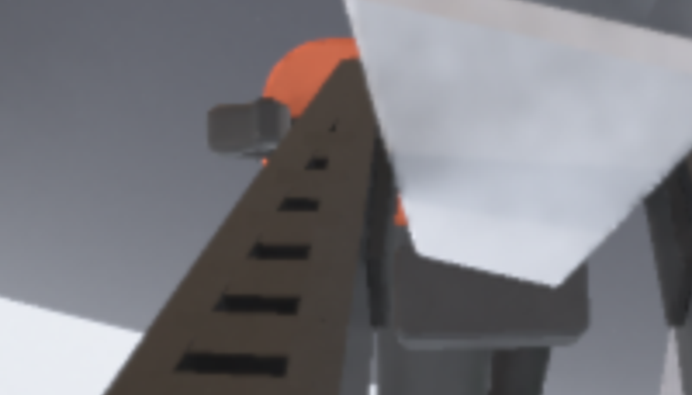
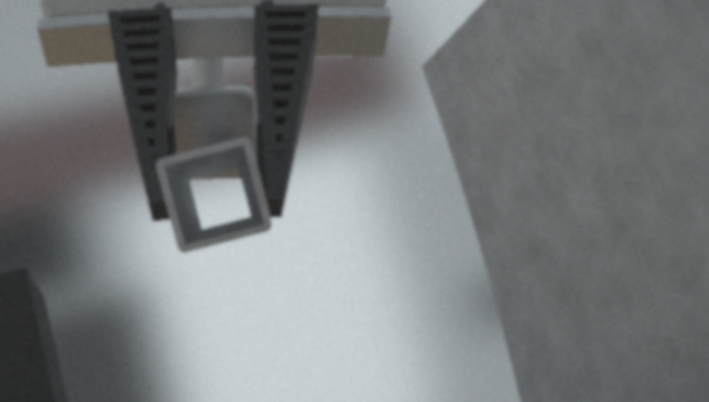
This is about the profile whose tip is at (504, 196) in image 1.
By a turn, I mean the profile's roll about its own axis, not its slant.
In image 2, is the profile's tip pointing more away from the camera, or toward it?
Toward

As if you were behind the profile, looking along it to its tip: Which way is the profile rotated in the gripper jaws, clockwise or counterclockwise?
Clockwise

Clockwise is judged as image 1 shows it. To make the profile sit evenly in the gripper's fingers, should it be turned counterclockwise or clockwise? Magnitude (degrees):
12.9° counterclockwise

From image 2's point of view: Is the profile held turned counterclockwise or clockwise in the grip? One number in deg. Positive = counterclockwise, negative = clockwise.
12.9

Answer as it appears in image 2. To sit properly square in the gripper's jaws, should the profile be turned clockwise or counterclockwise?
Clockwise
